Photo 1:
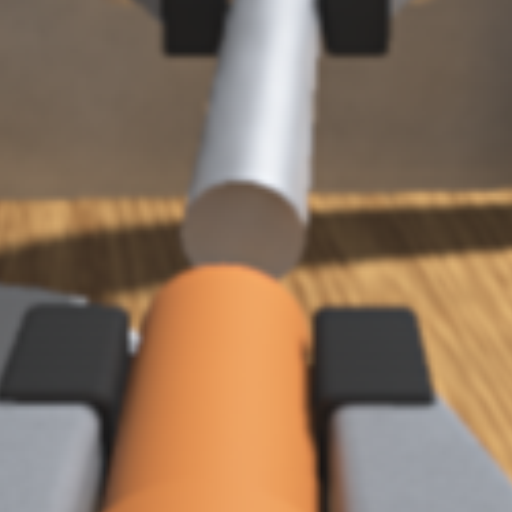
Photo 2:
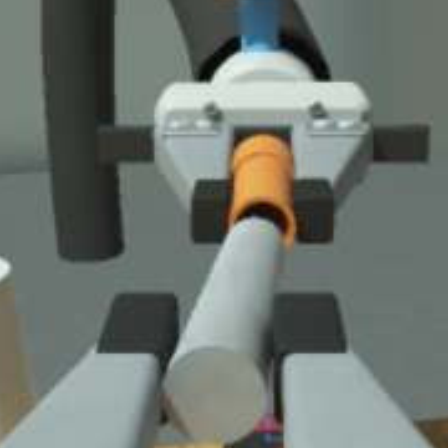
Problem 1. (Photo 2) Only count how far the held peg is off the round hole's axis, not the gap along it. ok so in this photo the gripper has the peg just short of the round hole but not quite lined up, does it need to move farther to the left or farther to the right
farther to the right
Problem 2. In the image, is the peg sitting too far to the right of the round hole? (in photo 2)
No
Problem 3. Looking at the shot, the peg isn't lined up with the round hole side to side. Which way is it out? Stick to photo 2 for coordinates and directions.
Left
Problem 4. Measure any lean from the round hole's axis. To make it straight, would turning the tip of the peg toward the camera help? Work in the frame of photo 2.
Yes
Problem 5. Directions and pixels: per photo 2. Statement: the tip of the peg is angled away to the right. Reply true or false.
true
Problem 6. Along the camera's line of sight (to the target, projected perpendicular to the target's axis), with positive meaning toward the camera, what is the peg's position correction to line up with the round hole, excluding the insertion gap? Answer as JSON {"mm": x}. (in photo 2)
{"mm": -2.5}
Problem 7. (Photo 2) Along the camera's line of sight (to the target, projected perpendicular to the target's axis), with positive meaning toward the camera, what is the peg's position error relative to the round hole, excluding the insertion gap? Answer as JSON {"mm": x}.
{"mm": 2.5}
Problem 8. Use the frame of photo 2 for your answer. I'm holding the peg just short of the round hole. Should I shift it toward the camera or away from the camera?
I should shift it away from the camera.
